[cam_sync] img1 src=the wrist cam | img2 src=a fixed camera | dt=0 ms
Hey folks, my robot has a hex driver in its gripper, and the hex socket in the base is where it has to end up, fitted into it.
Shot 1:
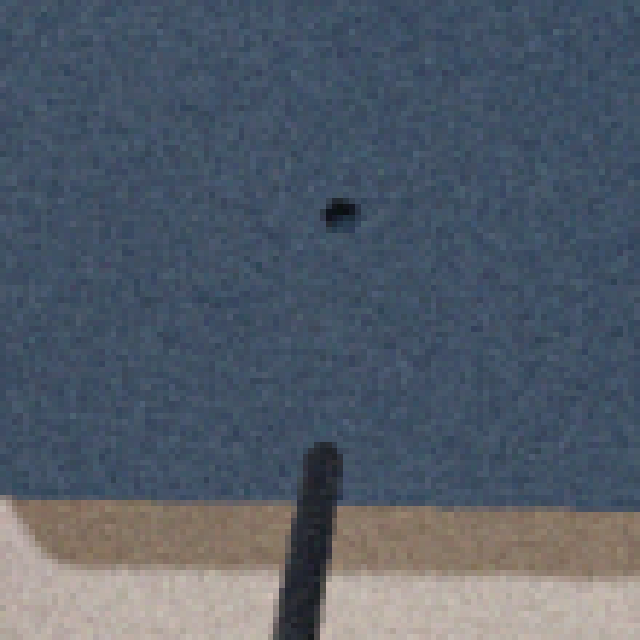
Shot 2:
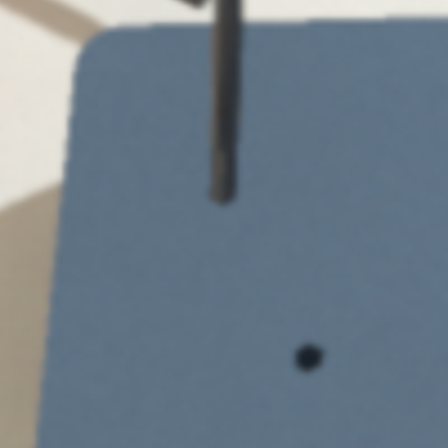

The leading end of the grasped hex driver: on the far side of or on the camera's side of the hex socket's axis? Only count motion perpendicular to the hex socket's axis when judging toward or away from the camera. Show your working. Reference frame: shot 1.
Shot 1: tip at (323, 459), hex socket at (342, 216)
Shot 2: tip at (223, 194), hex socket at (308, 357)
Let g be the gap along the axis, d the offset away from shot 1's camera, and s the offset to the right in shot 1
s ≈ 0.8 mm
In shot 1 it looks 18.4 mm out along the axis: 0.43 g + 0.9 d = 18.4
In shot 2 it looks -5.4 mm across the axis (right is positive): -0.95 d - 0.32 s = -5.4
Solving: g = 31.5 mm, d = 5.4 mm
Final answer: Far side
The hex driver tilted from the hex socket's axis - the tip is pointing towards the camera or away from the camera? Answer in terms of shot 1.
Away
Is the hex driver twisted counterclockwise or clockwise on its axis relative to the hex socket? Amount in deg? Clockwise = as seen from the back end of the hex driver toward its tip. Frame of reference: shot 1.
Can't tell exactly from this view: probably between 19° clockwise and 18° counterclockwise. I'd look again from closer, or from another side.
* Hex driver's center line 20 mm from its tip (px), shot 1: (306, 568)
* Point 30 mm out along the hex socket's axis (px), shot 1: (321, 385)
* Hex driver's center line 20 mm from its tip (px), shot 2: (226, 81)
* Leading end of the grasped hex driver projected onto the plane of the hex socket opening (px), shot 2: (257, 361)
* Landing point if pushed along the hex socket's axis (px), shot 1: (345, 274)
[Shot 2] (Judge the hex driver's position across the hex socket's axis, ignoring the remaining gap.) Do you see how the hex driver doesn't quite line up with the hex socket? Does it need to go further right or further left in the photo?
It needs to go further right.
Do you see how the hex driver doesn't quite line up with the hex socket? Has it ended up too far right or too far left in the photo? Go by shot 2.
It's ended up too far left.
